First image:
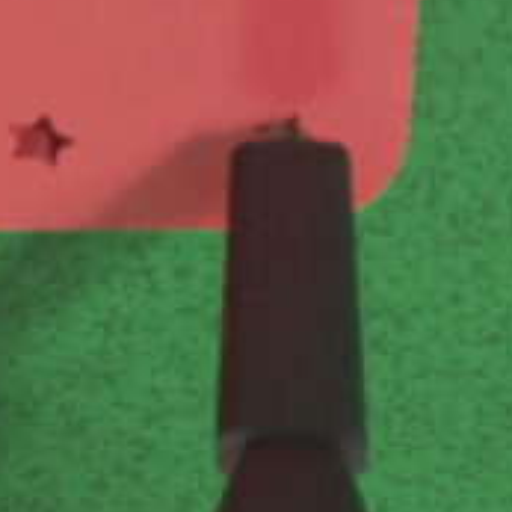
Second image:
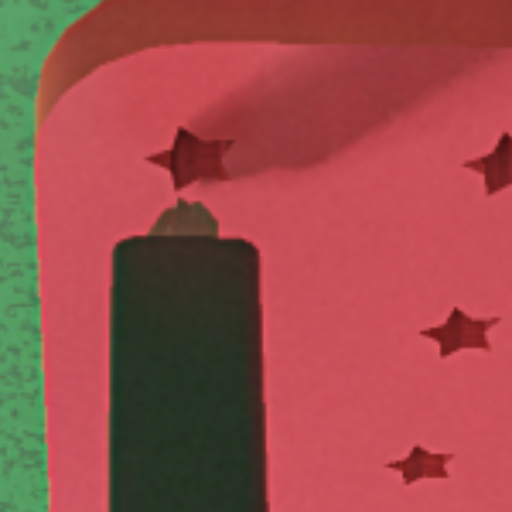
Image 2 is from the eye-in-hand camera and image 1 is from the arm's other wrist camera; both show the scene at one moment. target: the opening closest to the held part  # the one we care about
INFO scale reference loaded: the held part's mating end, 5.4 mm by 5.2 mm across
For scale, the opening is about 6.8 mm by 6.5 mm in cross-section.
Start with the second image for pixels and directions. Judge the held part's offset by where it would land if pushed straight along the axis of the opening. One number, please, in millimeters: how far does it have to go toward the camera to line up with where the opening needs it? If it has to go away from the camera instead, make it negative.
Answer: +2.8 mm

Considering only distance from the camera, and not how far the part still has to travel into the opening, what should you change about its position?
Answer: Move it closer to the camera

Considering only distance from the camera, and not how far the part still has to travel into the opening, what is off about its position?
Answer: It is too far from the camera

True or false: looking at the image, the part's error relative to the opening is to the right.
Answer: False
